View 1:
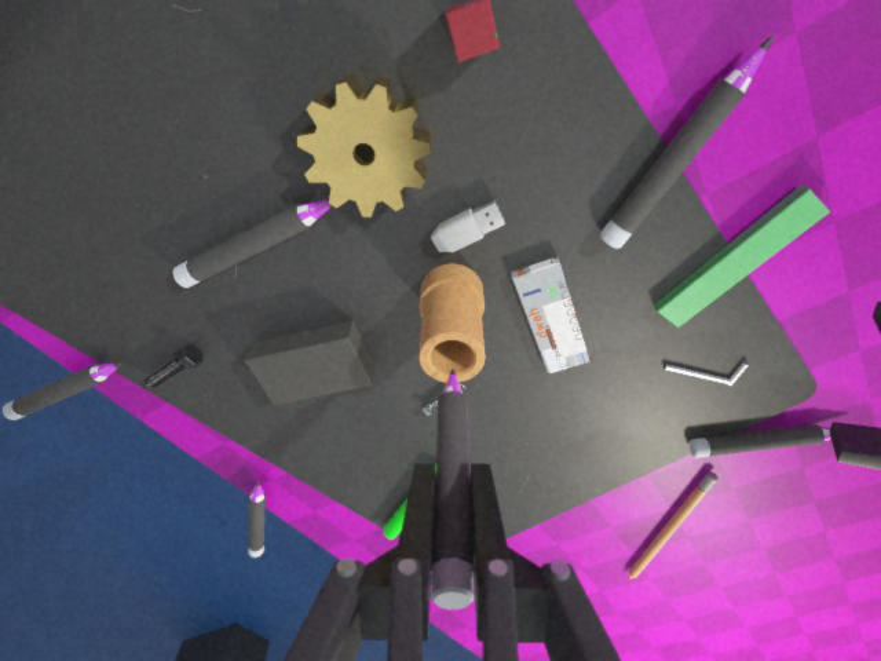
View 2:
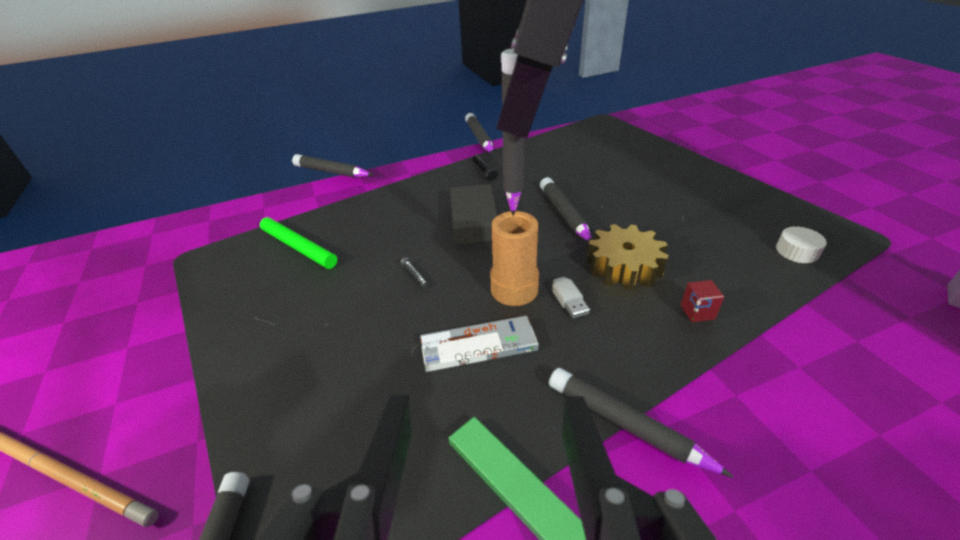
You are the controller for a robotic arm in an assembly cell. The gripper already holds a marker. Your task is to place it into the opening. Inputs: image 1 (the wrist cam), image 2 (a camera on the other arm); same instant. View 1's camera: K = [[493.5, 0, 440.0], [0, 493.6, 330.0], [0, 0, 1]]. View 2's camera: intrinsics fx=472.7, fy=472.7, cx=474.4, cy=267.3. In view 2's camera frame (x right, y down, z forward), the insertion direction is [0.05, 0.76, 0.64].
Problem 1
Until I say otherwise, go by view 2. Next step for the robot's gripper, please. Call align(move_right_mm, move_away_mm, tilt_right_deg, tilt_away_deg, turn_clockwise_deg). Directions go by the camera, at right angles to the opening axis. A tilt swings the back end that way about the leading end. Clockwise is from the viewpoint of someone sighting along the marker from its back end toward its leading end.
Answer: align(0.9, 0.2, 0, 0, 0)
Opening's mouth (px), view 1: (451, 358)
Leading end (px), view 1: (452, 369)
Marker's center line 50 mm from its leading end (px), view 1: (452, 461)
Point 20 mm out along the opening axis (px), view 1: (452, 389)
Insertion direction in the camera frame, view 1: [0.02, -0.59, 0.81]
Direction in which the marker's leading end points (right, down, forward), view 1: [0.02, -0.59, 0.80]
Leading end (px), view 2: (513, 215)
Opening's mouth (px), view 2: (514, 223)
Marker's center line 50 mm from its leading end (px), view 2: (513, 142)
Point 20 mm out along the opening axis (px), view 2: (514, 197)
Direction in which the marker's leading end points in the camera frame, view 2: [0.05, 0.76, 0.64]
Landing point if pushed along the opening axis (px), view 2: (513, 223)
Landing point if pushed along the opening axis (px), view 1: (452, 360)

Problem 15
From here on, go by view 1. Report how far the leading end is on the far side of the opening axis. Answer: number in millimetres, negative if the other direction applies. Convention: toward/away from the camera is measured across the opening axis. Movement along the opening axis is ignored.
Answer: +0.9
